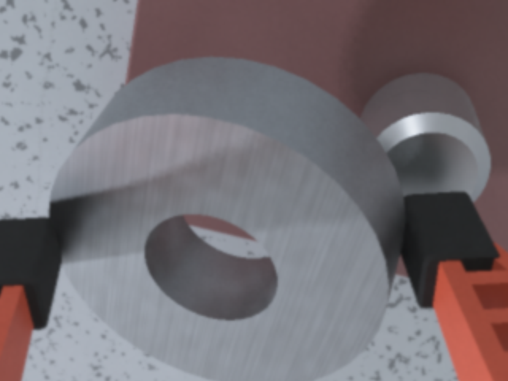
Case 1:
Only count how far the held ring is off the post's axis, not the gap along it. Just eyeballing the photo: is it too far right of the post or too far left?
It's too far left.

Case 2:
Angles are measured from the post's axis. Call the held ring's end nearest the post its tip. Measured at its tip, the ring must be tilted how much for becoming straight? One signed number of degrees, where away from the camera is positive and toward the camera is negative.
+8°

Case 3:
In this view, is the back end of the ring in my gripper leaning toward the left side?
Yes
